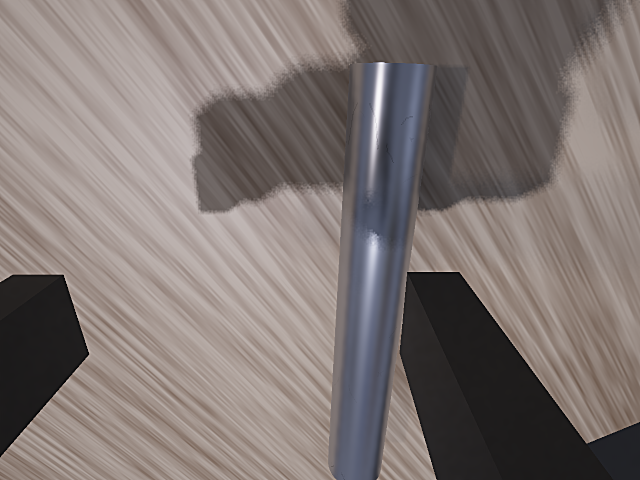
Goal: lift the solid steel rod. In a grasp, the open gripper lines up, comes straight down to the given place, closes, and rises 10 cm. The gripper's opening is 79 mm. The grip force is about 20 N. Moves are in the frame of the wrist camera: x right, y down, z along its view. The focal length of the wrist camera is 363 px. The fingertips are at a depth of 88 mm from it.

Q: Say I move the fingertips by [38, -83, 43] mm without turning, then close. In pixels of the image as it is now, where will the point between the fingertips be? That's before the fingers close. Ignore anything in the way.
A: [370, 59]

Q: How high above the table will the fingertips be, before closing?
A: 5 mm

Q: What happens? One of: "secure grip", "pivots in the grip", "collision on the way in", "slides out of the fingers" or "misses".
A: pivots in the grip
